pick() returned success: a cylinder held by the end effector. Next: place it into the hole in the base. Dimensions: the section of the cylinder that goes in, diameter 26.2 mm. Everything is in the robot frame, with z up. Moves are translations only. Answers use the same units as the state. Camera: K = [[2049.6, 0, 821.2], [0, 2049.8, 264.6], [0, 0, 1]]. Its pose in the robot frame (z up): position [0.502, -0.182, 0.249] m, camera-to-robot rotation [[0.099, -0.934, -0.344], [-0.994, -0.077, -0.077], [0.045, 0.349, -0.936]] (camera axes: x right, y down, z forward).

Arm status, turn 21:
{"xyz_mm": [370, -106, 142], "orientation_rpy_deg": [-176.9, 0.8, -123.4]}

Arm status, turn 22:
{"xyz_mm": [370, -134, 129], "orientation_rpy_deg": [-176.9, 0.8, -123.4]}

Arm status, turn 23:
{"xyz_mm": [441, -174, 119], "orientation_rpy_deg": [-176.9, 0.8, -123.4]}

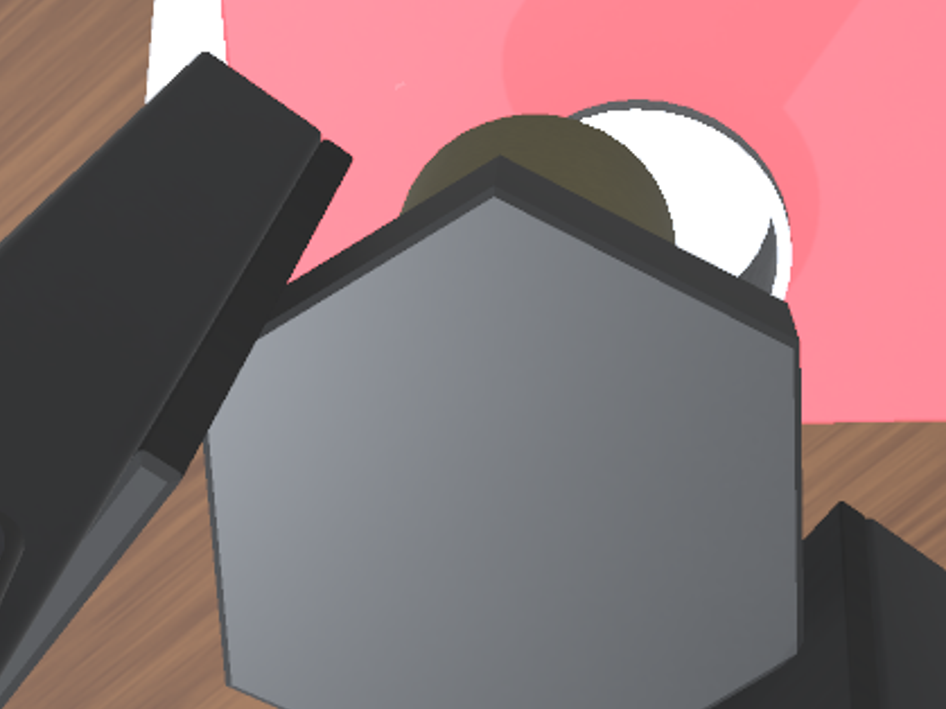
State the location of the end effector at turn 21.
[370, -106, 142]
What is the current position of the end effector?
[441, -174, 119]
